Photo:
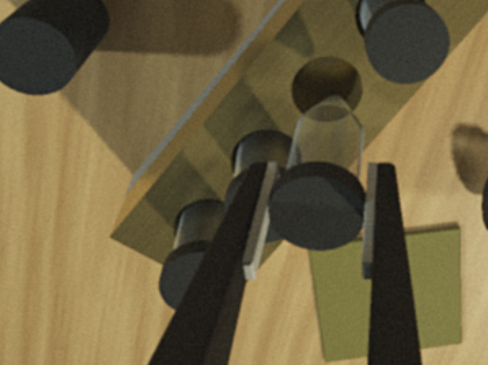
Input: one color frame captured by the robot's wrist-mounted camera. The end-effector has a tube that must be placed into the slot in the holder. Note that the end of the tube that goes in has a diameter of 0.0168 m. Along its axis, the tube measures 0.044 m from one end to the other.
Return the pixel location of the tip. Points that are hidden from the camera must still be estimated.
(335, 101)
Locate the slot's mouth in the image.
(327, 89)
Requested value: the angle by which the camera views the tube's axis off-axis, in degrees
32.4°
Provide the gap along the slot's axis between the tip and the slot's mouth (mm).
8.8 mm
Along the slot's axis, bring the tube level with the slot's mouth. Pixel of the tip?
(332, 88)
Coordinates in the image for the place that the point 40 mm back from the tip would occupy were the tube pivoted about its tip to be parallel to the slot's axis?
(350, 179)
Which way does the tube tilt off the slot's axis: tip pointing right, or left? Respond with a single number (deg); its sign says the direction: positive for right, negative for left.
+10.7
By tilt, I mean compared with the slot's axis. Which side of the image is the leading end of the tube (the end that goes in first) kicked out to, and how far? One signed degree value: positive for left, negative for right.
-10.7°
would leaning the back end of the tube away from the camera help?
no
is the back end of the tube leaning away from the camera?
yes
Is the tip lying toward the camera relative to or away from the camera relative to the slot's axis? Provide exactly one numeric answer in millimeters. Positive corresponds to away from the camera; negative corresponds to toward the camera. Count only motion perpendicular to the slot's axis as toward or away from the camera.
0.0
